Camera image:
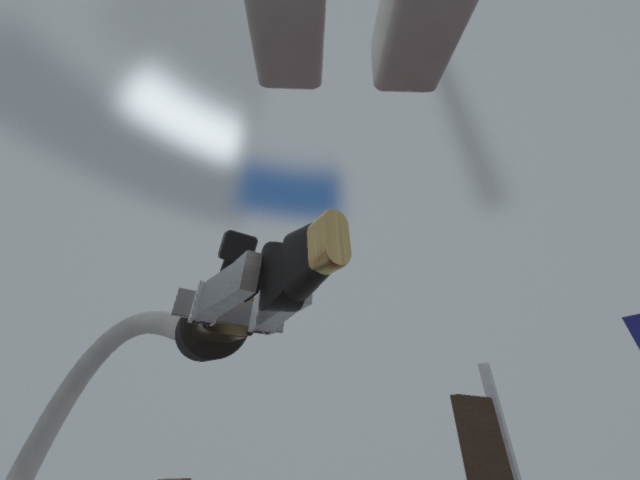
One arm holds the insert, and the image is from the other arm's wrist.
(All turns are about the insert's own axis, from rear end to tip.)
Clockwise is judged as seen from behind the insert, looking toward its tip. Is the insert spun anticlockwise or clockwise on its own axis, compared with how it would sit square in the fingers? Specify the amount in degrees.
8° clockwise
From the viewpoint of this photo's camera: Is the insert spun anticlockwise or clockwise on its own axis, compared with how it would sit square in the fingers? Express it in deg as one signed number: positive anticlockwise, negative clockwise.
8
